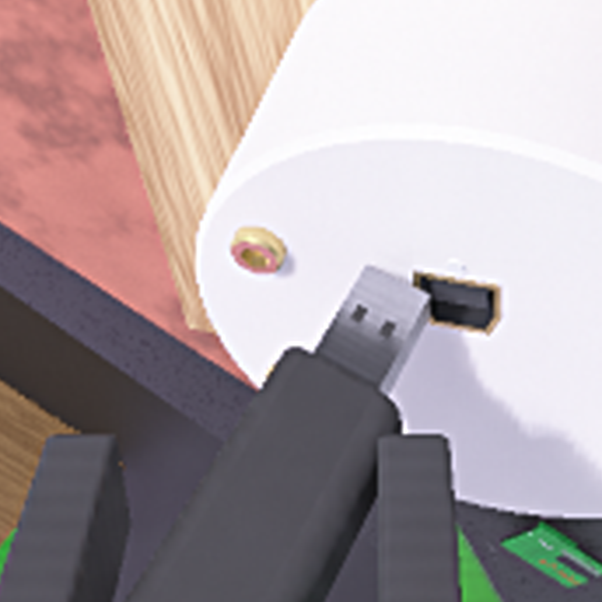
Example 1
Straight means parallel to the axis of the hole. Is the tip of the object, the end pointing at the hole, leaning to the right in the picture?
Yes

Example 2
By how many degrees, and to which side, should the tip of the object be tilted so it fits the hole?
14° to the left

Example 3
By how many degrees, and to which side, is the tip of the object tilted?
14° to the right

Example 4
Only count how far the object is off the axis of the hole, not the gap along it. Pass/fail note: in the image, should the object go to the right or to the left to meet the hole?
To the right

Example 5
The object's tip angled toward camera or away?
toward

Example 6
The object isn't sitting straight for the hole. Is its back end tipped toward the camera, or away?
Away
